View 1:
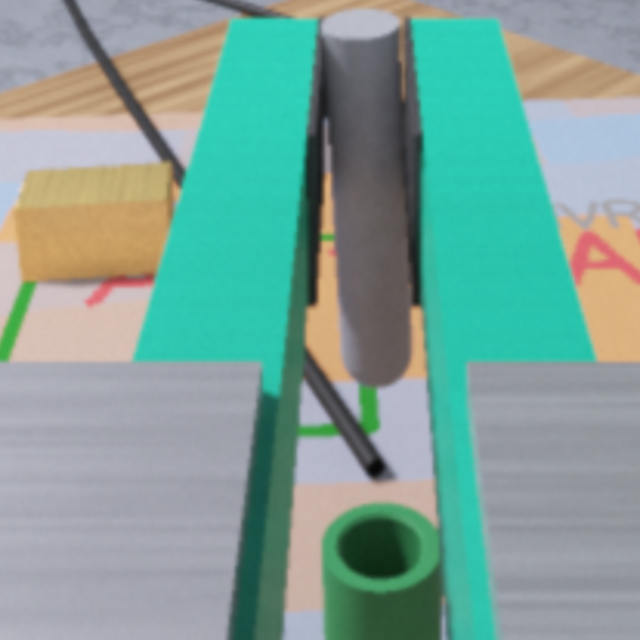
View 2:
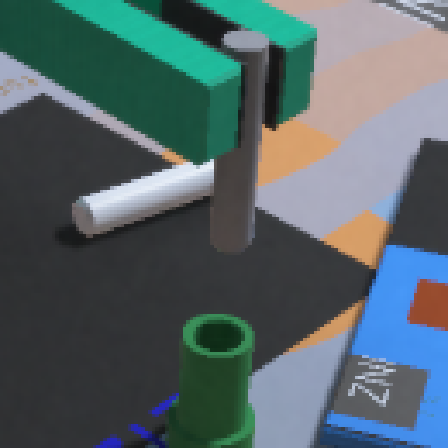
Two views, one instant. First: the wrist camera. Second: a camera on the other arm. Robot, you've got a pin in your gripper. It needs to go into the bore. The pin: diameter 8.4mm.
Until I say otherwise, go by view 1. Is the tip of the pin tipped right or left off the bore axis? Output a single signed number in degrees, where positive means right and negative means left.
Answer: 2

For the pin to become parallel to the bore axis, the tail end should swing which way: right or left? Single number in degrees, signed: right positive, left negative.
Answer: 2

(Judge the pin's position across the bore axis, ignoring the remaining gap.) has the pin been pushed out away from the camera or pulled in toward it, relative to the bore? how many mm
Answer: pushed out away from the camera, 1 mm

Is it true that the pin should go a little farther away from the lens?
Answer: No
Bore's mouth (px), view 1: [381, 544]
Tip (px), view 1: [378, 380]
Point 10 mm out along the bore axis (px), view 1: [379, 473]
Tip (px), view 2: [229, 250]
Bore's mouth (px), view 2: [217, 335]
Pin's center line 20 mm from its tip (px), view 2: [236, 160]
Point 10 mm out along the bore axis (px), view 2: [220, 295]
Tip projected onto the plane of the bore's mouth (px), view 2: [222, 338]
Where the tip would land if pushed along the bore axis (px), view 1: [380, 536]

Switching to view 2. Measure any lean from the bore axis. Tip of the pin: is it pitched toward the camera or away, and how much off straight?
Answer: Toward, 2°

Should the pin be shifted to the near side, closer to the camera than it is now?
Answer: No

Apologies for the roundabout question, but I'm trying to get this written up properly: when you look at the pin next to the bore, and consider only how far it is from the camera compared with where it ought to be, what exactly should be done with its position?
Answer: Move it farther from the camera
